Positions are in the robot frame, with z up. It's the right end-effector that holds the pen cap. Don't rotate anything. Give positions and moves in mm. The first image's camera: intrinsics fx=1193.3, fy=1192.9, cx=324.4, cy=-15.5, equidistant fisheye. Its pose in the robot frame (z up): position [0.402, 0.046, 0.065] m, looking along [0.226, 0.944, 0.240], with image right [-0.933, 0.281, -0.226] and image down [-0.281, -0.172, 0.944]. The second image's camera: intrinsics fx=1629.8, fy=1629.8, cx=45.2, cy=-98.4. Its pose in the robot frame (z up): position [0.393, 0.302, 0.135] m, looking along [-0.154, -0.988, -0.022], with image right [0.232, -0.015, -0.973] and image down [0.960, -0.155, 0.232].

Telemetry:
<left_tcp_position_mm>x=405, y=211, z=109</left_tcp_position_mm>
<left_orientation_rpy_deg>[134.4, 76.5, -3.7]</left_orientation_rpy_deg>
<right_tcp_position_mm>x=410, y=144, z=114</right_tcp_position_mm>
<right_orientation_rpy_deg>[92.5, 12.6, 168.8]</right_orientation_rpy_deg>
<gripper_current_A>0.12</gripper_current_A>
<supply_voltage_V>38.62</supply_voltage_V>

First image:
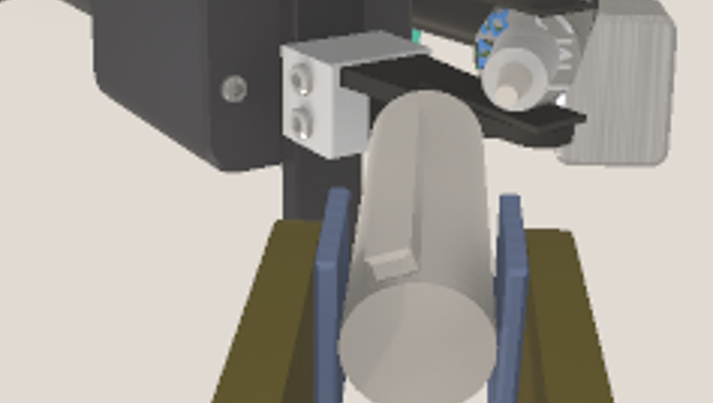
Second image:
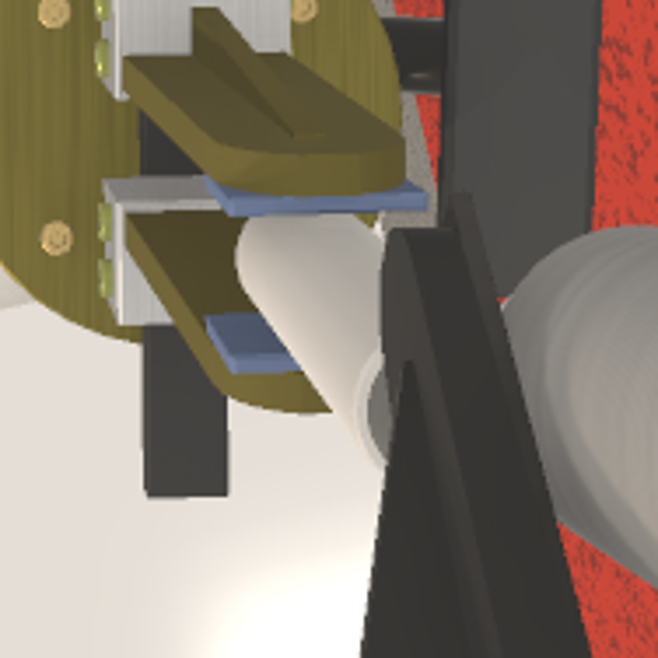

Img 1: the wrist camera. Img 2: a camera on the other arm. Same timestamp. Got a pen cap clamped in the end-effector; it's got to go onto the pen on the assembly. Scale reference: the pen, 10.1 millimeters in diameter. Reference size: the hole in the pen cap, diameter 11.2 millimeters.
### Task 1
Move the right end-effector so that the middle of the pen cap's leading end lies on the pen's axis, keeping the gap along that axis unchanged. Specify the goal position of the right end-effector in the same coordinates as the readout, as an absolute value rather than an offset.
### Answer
x=404, y=144, z=112
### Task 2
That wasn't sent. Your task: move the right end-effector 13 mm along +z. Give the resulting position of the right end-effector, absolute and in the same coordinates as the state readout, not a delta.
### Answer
x=410, y=144, z=127
